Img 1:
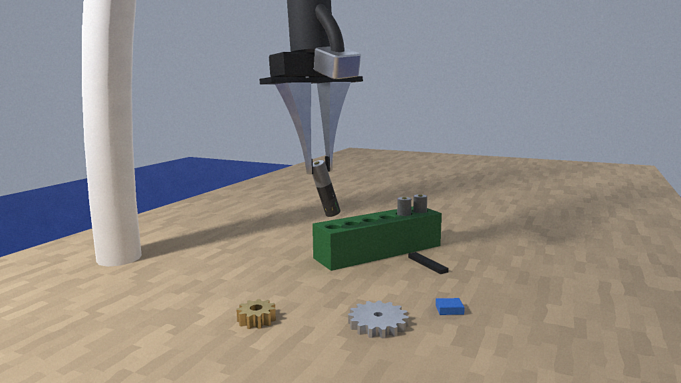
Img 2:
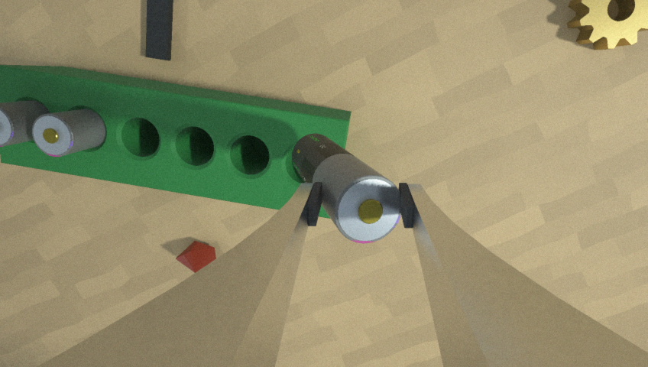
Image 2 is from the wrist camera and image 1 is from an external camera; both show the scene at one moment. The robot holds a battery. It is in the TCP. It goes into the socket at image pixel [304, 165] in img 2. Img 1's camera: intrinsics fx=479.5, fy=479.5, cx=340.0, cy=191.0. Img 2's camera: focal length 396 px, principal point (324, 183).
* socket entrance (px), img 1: (333, 226)
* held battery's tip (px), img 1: (333, 213)
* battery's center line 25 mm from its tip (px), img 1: (327, 194)
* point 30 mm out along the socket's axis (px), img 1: (333, 202)
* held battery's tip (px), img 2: (314, 155)
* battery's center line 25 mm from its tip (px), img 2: (329, 171)
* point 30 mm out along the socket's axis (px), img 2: (294, 182)
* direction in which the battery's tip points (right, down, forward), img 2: [-0.24, -0.28, 0.93]
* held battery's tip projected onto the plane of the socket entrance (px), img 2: (318, 147)
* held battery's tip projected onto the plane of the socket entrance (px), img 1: (333, 228)
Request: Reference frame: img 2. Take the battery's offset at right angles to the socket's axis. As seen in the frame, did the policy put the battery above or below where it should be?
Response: Above
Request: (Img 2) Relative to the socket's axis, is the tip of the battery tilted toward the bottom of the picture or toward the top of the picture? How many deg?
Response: 1° up
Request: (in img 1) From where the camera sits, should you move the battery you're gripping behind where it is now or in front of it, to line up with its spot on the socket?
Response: Behind
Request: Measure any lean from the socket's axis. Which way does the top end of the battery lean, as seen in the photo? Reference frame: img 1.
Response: Left
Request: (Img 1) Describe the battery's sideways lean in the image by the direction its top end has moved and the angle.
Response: Left, 16°
